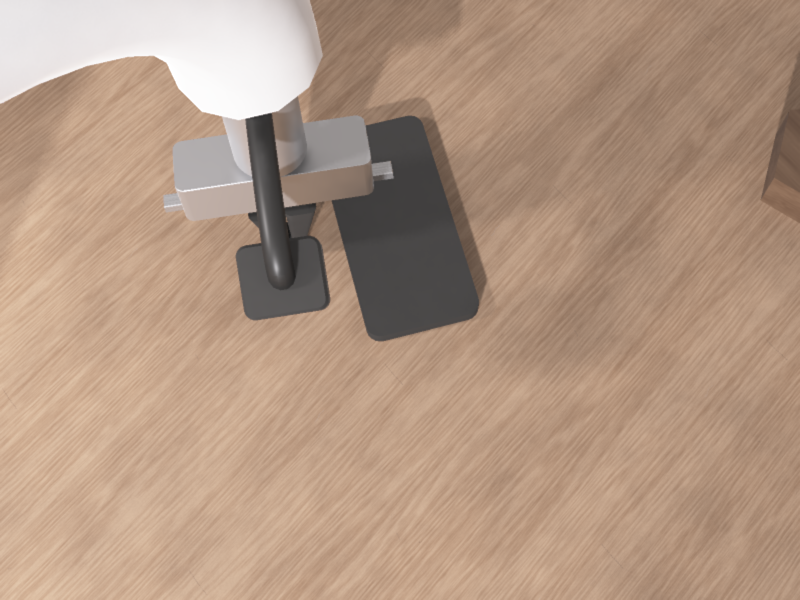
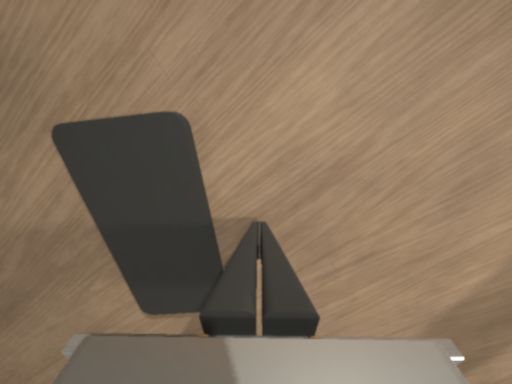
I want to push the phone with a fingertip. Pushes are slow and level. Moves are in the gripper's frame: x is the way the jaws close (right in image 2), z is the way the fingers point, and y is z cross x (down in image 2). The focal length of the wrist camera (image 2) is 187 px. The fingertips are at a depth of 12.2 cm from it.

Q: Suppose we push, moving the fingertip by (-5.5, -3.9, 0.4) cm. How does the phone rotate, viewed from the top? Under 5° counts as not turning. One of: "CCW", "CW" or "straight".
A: CCW
